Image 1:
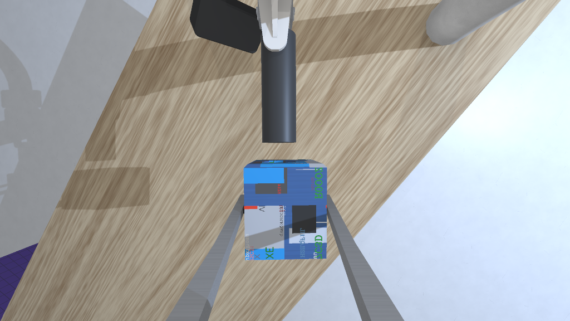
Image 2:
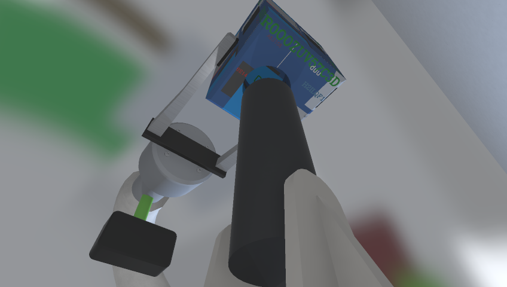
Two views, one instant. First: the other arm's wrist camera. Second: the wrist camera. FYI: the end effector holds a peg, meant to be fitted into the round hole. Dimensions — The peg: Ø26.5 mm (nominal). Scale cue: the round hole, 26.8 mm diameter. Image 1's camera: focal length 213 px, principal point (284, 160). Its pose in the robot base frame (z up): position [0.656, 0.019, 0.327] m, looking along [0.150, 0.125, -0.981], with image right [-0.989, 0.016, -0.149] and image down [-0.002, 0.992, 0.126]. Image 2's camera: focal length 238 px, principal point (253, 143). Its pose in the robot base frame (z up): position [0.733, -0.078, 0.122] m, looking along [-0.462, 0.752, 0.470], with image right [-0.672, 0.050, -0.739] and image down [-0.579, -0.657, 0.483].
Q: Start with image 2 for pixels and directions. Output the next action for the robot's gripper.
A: It's lined up and straight, so guide it straight in.
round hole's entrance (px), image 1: (279, 161)
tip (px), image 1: (279, 142)
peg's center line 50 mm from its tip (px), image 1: (278, 76)
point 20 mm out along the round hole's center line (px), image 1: (279, 135)
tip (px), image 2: (267, 103)
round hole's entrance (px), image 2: (266, 89)
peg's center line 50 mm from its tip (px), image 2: (274, 175)
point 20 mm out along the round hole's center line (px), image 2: (268, 108)
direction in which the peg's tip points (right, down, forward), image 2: [0.00, -0.62, 0.78]
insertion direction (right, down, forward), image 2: [0.00, -0.62, 0.78]
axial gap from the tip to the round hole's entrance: 15 mm
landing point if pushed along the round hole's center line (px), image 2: (266, 89)
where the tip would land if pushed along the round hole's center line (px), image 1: (279, 161)
